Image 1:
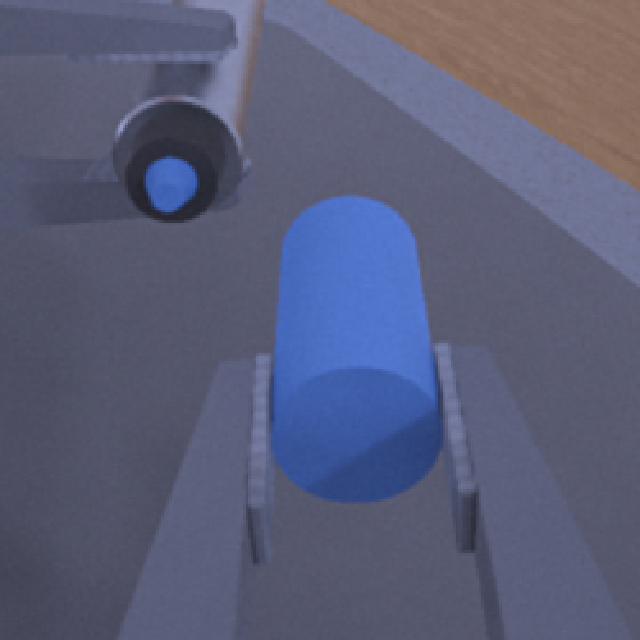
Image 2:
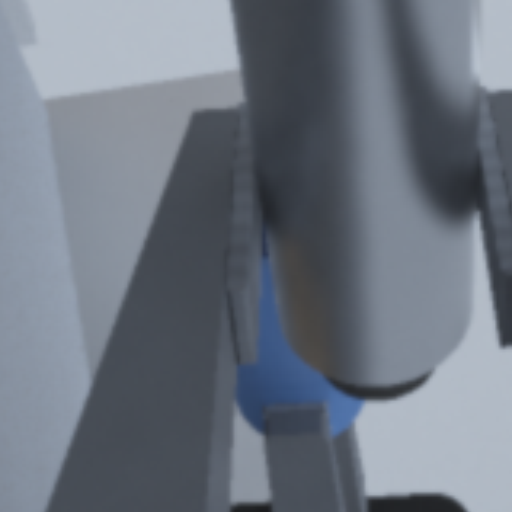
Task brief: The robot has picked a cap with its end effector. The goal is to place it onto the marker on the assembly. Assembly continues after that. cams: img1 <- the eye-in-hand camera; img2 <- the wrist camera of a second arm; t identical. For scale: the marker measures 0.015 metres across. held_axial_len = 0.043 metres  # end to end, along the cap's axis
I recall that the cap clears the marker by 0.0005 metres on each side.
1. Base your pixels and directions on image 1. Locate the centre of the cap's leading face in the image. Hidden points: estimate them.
(348, 256)
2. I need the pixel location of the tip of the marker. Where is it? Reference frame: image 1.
(166, 197)
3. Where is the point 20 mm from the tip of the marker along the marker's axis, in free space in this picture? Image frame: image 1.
(149, 265)
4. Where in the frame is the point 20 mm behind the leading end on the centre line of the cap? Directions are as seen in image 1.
(352, 330)
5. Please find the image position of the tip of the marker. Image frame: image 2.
(379, 374)
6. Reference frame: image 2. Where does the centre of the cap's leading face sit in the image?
(278, 205)
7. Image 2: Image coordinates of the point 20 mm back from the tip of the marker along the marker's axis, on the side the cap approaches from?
(384, 458)
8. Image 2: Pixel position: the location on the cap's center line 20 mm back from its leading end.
(290, 298)
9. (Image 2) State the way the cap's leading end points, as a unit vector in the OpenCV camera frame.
[-0.07, -0.73, -0.68]
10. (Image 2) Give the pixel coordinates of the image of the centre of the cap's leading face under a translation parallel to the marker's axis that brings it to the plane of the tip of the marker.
(278, 204)
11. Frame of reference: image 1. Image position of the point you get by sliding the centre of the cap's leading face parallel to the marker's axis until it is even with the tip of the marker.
(348, 255)
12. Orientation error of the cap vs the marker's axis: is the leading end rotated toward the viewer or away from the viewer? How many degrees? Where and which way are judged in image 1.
0.6° toward
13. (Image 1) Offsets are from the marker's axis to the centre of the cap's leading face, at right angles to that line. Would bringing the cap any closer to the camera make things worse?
No
